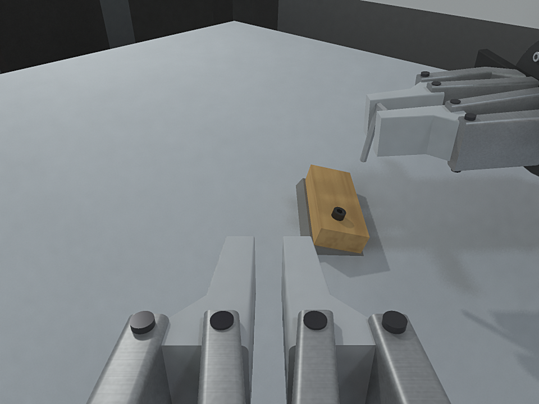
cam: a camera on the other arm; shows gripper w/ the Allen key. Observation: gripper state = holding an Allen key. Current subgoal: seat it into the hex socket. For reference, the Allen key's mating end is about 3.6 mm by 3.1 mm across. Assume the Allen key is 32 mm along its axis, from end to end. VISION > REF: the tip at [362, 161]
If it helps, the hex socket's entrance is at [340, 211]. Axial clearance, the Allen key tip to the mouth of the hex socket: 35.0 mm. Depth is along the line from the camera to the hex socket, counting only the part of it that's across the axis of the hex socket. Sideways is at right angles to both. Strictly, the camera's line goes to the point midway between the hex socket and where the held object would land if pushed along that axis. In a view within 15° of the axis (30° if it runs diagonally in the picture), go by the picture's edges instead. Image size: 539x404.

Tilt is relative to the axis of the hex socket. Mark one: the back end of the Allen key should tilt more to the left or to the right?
right

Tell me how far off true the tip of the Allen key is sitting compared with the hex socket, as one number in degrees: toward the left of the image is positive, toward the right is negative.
-7°

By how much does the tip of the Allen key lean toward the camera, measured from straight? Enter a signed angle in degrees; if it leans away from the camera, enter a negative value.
4°

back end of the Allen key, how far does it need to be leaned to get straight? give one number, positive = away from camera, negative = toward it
-4°

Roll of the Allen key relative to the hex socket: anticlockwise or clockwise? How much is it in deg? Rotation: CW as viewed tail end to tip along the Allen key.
Hard to tell from this view: somewhere between 5° clockwise and 63° anticlockwise. A closer look or another angle would help.
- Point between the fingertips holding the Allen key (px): [371, 124]
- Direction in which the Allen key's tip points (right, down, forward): [-0.15, 0.85, 0.51]
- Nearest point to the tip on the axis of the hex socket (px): [362, 162]
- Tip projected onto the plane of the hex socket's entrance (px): [340, 209]
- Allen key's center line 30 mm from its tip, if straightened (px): [386, 110]
